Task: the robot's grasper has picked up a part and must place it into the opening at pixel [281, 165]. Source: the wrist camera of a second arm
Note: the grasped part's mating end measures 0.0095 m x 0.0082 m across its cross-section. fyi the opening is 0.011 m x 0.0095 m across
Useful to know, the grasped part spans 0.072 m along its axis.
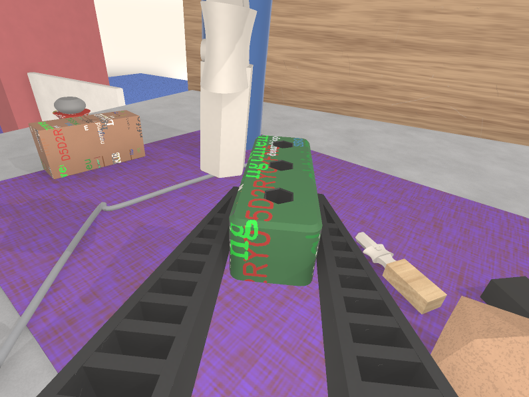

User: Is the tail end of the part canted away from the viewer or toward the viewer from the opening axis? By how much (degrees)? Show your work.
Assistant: If it were straight, the part would be seen about 65° from end-on
It's seen about 65° from end-on
Its tail end leans 65 - 65 = 0°
=> 0°
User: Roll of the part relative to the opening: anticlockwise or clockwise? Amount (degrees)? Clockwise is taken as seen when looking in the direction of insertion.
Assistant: 3° anticlockwise
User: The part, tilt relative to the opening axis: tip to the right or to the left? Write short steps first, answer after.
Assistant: Tip at (223,168)
20 mm back along its center line: (228,59)
If it were straight, that would be at (220,59)
The difference has a component of 7.5 px to the right
At about 5.97 px/mm, that's 7.5 / 5.97 = 1.3 mm
Its tail end leans asin(1.3 / 20) = 4° that way, so its tip points to the left
=> Left
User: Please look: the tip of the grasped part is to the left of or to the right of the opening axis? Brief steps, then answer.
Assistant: Tip at (223,168), opening at (281,165)
Gap along the axis ≈ 26.0 mm
Pushed straight in, it lands at (225,264)
Its miss has a component of 46.9 px to the left
Scale that way ≈ 2.93 px/mm
Offset = 46.9 / 2.93 = 16.0 mm
=> Left
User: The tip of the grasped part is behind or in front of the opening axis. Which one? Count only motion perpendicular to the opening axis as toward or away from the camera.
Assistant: In front
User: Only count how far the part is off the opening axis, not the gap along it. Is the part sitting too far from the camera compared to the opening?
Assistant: No
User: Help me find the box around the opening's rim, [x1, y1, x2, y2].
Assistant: [270, 160, 292, 170]
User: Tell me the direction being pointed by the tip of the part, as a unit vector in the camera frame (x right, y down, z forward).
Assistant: [-0.12, 0.86, 0.50]
